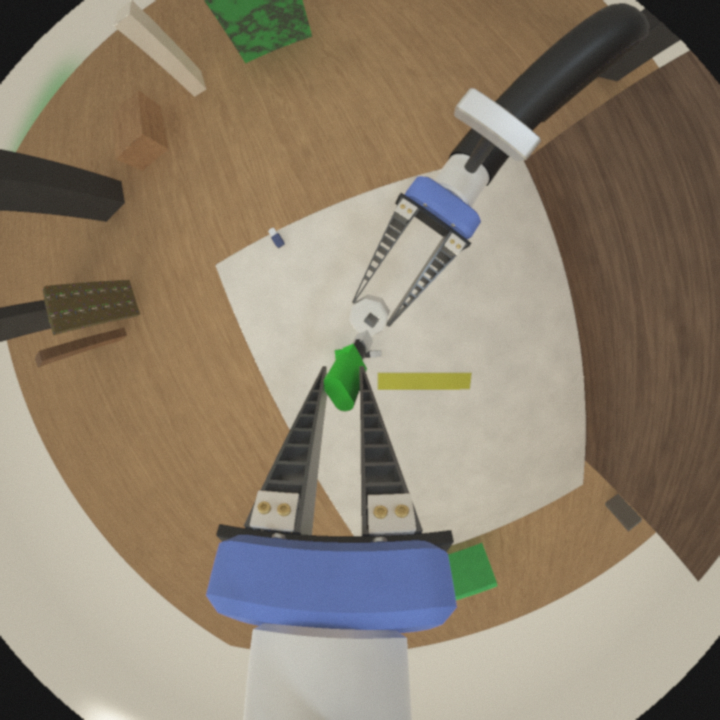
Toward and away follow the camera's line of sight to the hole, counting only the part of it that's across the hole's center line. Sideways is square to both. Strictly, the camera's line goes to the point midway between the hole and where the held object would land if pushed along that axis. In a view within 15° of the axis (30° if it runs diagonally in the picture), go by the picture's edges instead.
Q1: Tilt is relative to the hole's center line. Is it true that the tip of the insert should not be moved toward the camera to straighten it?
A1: Yes

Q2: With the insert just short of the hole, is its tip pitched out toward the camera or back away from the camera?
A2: Out toward the camera

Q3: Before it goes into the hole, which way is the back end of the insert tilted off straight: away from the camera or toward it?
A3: The back end is tilted 3° away from the camera.

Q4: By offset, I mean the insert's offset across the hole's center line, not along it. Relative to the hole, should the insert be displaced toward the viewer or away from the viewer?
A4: Toward the viewer

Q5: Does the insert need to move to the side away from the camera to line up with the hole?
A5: No

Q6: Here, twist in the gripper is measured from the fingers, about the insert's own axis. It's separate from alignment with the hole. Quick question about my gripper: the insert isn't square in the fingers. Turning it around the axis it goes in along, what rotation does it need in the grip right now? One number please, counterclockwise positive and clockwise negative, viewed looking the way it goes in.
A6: -28°

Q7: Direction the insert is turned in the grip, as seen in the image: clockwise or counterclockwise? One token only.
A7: counterclockwise

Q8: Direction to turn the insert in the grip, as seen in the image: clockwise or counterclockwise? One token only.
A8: clockwise

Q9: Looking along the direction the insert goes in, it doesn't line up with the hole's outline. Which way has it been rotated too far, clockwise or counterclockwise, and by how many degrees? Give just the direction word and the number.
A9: clockwise 27

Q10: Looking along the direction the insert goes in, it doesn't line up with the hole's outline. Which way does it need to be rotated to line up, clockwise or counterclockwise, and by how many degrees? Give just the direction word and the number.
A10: counterclockwise 27

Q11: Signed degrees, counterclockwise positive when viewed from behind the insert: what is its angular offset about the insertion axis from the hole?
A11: -27
